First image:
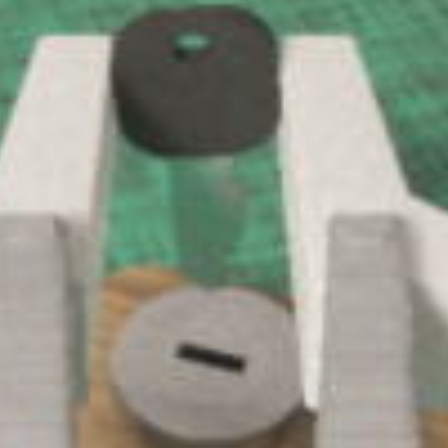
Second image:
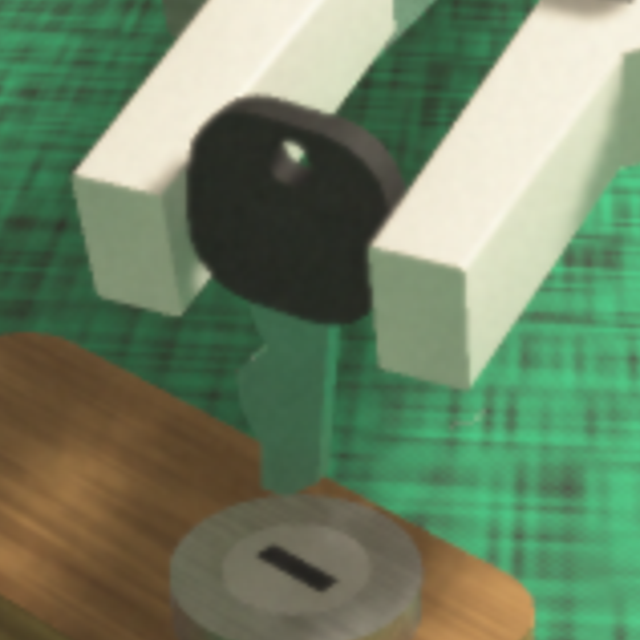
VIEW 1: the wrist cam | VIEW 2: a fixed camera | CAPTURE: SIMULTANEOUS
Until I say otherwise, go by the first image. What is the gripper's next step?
Tilt the grasped key's top 5° right, pivoting on its tip. Twist it 18° clockwise, as seen from its top. Move the grasped key 0.6 mm left and 2.0 mm toward the camera. Then slide it straight in.
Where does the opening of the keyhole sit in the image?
[211, 358]
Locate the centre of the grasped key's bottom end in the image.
[217, 282]
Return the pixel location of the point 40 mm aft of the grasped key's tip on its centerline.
[190, 17]
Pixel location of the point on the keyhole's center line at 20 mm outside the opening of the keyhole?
[213, 244]
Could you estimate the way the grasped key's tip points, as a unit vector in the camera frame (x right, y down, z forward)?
[0.08, 0.85, 0.52]
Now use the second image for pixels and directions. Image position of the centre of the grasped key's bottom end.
[279, 485]
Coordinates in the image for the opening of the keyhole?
[296, 568]
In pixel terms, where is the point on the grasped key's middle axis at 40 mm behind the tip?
[299, 119]
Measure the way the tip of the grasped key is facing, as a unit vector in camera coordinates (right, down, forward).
[-0.14, 0.75, 0.64]
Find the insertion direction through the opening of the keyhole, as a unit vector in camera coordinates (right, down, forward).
[-0.07, 0.80, 0.60]
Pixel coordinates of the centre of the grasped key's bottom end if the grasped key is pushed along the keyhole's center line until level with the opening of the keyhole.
[282, 577]
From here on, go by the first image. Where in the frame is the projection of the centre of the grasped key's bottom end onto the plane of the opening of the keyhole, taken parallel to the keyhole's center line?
[216, 346]
